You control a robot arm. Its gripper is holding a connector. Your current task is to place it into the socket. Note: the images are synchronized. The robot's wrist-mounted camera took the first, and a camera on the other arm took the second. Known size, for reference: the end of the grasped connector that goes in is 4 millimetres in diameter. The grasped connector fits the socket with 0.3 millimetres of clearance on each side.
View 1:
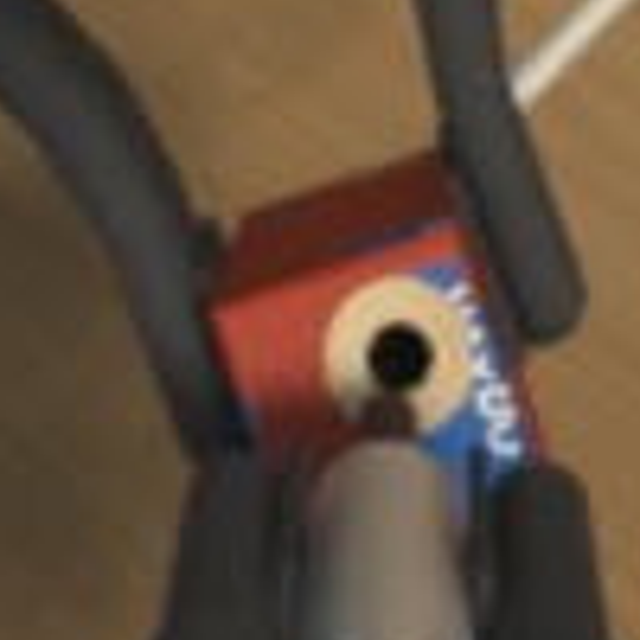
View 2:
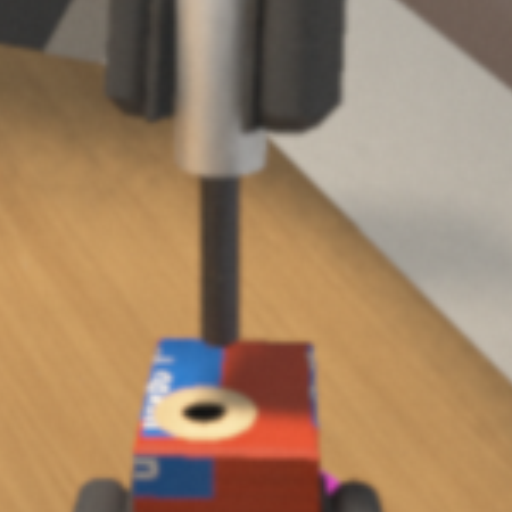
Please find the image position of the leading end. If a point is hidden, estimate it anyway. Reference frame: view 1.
(388, 421)
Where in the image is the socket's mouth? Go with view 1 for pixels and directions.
(399, 357)
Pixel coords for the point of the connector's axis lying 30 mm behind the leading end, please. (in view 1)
(385, 605)
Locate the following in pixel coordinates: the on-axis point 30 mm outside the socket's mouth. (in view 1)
(398, 517)
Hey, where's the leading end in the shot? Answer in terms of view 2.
(219, 342)
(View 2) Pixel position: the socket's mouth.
(204, 412)
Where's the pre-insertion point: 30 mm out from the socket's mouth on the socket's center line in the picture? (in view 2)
(206, 108)
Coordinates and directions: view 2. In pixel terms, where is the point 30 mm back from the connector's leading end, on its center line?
(221, 39)
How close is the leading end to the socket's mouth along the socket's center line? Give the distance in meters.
0.0062 m
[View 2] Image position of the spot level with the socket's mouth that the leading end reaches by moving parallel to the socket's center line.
(219, 403)
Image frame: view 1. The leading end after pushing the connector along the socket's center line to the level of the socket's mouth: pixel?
(389, 391)
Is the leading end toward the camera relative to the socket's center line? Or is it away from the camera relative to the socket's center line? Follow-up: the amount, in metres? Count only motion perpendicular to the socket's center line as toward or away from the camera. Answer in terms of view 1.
away, 0.0022 m
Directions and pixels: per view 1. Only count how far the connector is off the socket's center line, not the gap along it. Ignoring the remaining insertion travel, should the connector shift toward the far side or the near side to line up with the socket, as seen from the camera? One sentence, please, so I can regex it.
It should shift toward the near side.
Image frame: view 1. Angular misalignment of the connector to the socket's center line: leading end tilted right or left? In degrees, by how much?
0°
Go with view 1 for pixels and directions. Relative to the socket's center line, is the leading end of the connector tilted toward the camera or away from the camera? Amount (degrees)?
0°
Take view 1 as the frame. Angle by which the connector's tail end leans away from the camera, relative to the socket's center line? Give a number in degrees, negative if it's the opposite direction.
0
